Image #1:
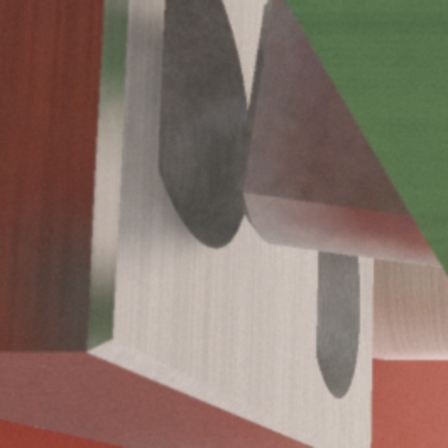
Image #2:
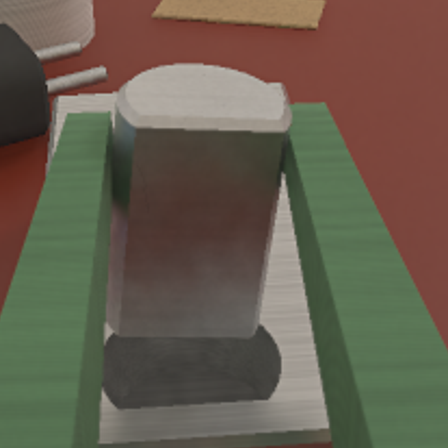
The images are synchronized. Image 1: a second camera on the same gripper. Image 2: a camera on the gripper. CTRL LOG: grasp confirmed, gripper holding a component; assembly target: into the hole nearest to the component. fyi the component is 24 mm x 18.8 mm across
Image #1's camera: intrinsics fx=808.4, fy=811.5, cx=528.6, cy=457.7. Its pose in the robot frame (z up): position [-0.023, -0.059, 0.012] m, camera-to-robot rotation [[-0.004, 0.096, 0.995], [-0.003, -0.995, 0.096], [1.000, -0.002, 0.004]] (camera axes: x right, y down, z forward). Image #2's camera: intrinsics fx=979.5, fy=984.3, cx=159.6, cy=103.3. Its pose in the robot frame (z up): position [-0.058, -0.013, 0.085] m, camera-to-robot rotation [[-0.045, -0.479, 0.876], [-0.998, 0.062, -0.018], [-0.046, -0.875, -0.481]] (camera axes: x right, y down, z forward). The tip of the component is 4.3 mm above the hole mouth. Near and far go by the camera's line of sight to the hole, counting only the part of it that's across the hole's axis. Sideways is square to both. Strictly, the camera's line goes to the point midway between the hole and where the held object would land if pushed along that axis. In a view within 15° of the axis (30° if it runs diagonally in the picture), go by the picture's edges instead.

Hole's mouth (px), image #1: (202, 101)
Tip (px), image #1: (267, 124)
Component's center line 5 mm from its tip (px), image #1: (315, 130)
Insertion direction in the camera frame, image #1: [-1.00, 0.00, 0.00]
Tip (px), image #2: (180, 313)
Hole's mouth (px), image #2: (189, 361)
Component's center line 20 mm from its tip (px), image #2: (192, 201)
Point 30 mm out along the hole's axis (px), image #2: (182, 193)
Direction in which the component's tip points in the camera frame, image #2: [-0.08, 0.89, 0.45]
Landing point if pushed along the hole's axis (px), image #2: (181, 334)
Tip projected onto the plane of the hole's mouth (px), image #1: (225, 124)

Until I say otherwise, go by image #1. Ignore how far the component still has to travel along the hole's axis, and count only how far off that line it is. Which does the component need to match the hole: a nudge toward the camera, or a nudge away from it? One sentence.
It needs a nudge toward the camera.

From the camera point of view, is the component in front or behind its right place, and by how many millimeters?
Behind, 6 mm

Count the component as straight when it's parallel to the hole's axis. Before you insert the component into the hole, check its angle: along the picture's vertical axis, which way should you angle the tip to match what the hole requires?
Down

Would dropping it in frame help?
No

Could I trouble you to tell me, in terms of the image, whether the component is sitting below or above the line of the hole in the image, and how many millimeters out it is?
Below, 2 mm

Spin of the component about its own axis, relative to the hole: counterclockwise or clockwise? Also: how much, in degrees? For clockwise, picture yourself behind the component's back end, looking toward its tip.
2° counterclockwise

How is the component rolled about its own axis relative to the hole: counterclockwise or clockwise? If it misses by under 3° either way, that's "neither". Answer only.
neither

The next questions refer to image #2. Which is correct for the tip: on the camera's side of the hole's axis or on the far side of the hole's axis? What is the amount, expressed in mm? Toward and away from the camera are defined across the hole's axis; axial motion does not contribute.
6 mm to the far side
